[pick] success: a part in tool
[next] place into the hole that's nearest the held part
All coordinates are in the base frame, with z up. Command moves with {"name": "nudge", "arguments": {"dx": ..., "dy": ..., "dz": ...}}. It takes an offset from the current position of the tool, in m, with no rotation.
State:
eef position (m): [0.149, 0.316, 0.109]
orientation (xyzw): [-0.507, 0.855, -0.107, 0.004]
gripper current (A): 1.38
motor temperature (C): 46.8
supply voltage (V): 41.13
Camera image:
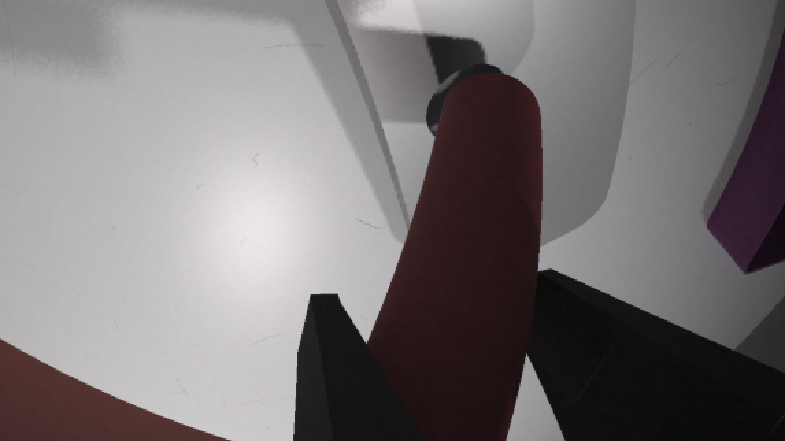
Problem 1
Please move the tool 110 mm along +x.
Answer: {"name": "nudge", "arguments": {"dx": 0.110, "dy": 0.000, "dz": 0.000}}
